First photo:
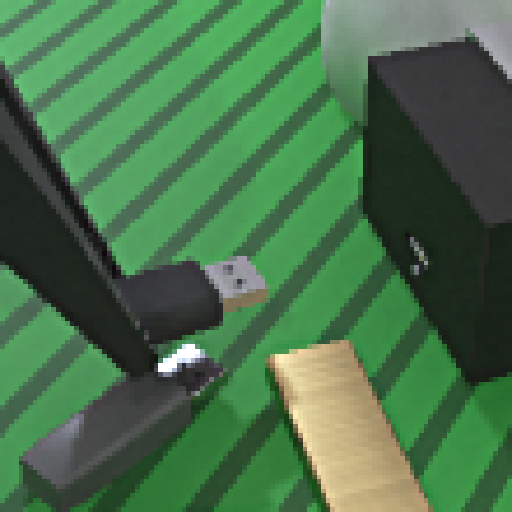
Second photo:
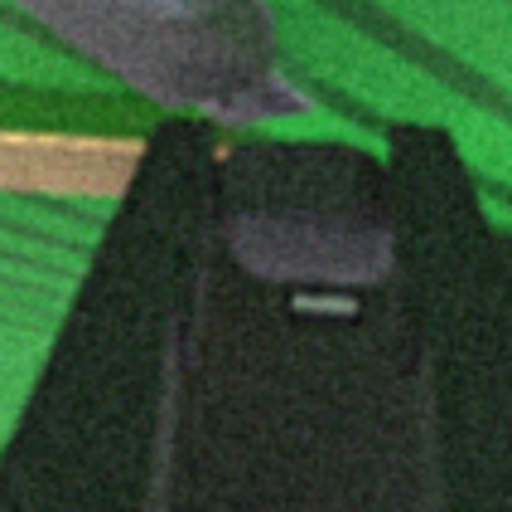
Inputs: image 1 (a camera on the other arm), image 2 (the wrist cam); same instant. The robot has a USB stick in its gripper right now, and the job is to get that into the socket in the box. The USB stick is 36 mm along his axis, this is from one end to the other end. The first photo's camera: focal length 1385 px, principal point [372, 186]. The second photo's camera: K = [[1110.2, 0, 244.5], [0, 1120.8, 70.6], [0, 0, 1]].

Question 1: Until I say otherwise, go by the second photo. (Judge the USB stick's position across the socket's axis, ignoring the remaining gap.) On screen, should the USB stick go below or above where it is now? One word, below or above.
above
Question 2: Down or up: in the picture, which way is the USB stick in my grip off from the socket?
down
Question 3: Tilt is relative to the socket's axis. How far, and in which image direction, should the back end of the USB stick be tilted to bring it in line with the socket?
8° to the right
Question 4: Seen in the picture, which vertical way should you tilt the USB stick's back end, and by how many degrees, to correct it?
Up, 3°
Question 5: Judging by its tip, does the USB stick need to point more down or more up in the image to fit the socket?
down
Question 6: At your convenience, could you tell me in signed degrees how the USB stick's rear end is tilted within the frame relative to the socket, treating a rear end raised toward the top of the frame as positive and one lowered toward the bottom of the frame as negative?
-3°
